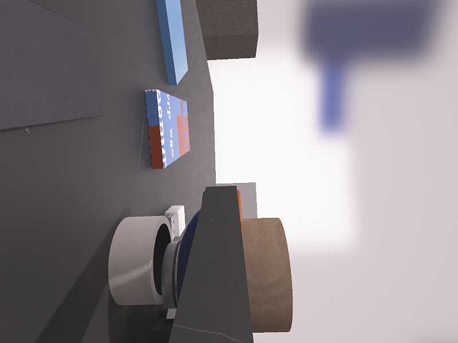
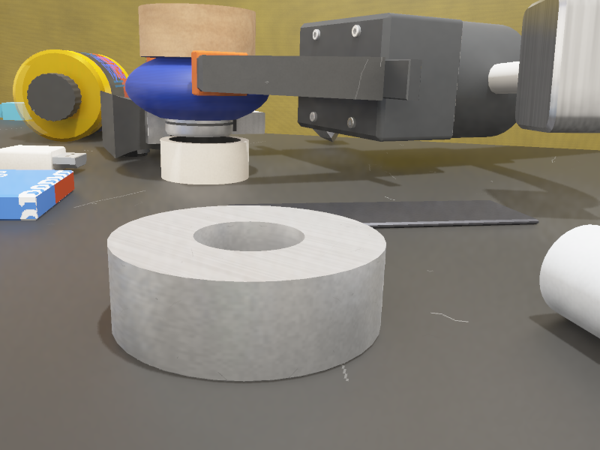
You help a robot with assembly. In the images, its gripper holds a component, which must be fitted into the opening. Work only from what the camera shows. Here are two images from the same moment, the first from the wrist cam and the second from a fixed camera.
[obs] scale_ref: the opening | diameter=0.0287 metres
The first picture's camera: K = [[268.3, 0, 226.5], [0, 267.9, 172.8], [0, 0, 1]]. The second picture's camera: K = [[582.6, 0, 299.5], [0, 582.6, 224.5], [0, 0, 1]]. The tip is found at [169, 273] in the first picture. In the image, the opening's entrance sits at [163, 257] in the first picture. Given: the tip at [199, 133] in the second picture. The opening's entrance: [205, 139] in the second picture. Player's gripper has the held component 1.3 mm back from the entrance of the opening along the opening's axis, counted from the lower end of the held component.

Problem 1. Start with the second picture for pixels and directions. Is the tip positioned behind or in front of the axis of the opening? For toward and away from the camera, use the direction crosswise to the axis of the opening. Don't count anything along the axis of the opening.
behind

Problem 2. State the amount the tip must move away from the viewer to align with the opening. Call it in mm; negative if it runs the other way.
-9.0

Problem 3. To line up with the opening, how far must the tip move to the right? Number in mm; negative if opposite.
2.2
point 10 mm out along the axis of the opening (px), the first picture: [187, 257]
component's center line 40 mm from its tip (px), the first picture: [261, 271]
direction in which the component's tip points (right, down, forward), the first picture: [-1.00, 0.04, 0.03]
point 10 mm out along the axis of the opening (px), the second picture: [204, 114]
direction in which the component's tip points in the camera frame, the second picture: [-0.03, 0.97, 0.25]
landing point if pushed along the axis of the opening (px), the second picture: [199, 136]
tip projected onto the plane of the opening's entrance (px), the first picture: [166, 273]

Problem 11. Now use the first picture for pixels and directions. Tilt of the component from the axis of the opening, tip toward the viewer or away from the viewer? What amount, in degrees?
0 degrees
